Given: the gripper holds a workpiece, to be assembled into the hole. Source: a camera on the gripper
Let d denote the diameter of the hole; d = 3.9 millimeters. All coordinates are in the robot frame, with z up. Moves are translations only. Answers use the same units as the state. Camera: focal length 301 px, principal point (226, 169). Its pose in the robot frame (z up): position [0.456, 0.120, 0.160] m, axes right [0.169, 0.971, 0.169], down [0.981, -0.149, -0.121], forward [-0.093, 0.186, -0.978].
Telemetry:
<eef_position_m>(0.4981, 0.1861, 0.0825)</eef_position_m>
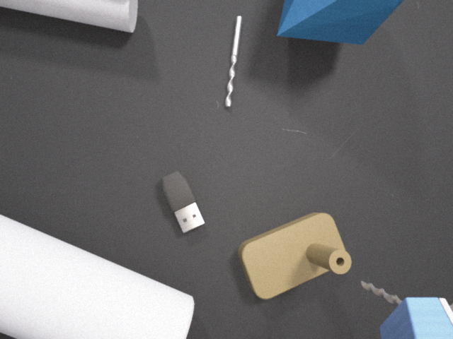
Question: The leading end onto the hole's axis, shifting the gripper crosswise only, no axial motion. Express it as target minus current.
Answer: (-0.0087, -0.0040, 0.0000)
